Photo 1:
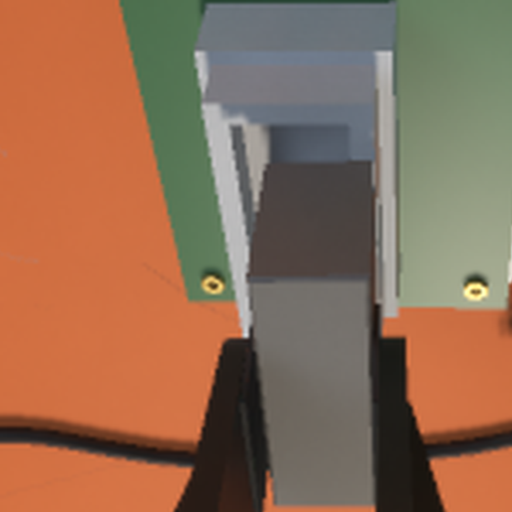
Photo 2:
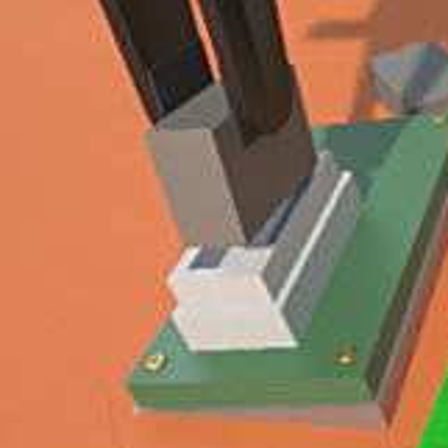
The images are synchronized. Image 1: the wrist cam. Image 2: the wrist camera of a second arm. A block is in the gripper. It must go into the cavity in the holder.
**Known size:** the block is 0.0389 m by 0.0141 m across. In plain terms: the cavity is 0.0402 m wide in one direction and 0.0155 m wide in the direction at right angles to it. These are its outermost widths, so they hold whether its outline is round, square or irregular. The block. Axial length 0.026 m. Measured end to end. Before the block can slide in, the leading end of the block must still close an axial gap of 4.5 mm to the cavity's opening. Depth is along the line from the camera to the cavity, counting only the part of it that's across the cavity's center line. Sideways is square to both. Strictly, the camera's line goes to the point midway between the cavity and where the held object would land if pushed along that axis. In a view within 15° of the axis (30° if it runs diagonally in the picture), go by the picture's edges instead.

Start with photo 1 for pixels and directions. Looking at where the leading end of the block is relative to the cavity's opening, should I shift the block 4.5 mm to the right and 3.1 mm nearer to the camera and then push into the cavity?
No. That move goes the wrong way. Tilt the block's tail end 10° further from the camera, pivoting on its leading end. Move the block 4.5 mm to the left and 3.1 mm nearer to the camera. Then guide it straight in.

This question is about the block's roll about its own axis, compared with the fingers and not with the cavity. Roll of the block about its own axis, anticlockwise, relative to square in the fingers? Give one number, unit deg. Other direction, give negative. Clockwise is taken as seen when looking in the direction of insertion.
0
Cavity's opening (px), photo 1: [300, 238]
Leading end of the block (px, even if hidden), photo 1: [326, 280]
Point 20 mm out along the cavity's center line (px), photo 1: [284, 345]
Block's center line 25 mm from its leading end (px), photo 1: [317, 401]
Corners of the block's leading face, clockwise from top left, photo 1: [269, 164], [370, 162], [376, 380], [290, 380]
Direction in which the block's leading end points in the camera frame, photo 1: [0.06, -0.67, 0.74]
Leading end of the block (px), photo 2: [257, 203]
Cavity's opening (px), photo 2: [255, 209]
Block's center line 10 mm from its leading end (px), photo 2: [245, 162]
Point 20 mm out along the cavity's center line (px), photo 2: [220, 136]
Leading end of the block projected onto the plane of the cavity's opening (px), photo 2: [264, 218]
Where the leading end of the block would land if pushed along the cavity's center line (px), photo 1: [329, 257]
